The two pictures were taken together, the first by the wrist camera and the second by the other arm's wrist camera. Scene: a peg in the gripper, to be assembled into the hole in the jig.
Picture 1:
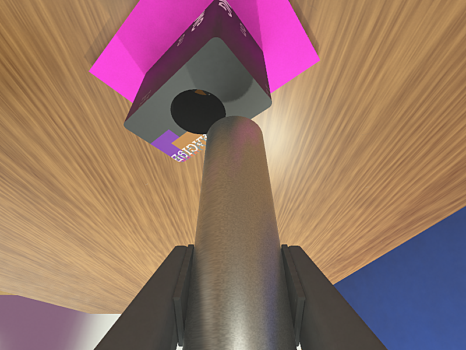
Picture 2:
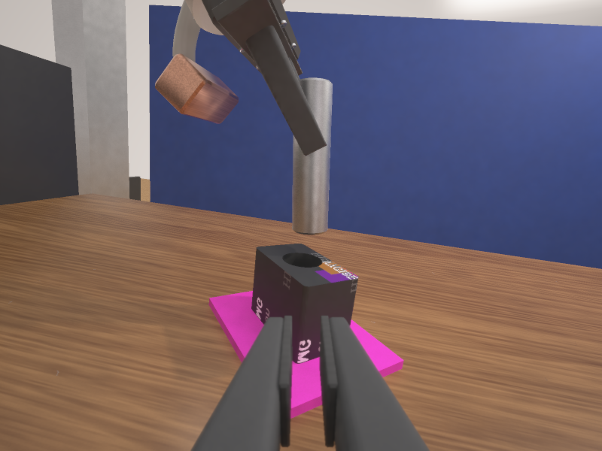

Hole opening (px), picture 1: [198, 113]
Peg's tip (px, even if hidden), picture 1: [234, 138]
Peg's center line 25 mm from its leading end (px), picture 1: [235, 180]
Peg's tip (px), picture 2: [309, 230]
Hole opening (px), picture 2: [302, 259]
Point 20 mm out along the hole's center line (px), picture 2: [305, 230]
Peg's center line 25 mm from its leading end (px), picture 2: [310, 195]
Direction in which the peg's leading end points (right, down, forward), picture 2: [-0.01, 0.98, 0.21]
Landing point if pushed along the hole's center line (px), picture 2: [307, 251]
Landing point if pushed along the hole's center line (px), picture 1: [234, 115]
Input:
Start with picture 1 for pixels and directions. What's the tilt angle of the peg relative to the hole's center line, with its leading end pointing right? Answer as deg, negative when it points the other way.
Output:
0.3
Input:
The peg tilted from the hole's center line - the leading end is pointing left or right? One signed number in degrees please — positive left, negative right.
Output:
-0.3
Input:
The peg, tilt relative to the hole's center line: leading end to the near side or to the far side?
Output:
Far side
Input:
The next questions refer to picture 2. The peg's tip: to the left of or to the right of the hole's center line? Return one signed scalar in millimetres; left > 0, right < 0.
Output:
-2.6
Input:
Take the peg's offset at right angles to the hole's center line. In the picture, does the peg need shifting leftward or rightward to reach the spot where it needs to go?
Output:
It needs shifting leftward.
